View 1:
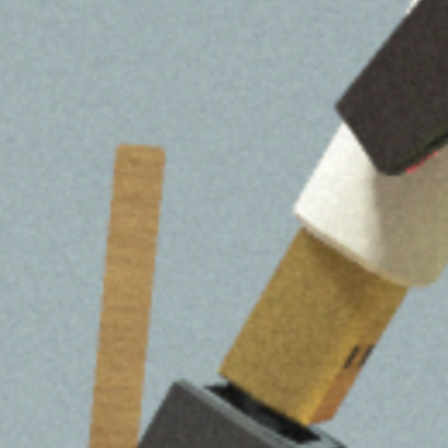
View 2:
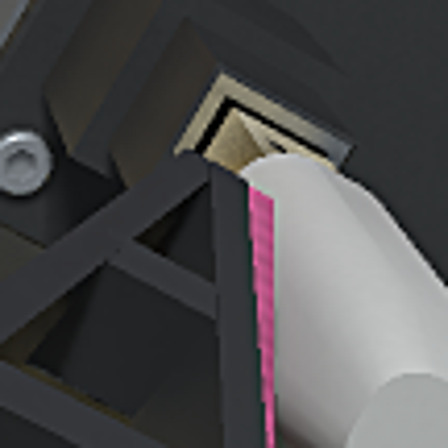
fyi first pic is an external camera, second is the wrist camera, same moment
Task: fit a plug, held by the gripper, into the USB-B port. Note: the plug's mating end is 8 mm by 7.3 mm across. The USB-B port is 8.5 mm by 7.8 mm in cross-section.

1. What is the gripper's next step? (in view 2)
It's lined up and straight, so guide it straight in.
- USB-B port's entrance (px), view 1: (266, 413)
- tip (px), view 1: (275, 398)
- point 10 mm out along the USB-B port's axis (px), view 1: (337, 291)
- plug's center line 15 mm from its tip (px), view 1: (384, 213)
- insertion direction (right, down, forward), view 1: [-0.46, 0.80, 0.37]
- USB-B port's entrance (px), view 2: (248, 173)
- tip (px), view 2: (253, 180)
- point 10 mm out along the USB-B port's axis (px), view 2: (280, 224)
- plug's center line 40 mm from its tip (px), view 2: (417, 438)
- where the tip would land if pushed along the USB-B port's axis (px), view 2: (249, 174)
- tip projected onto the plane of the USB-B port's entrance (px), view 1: (266, 413)
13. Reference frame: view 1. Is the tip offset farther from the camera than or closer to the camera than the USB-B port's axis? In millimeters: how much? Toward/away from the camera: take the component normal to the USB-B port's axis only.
0 mm
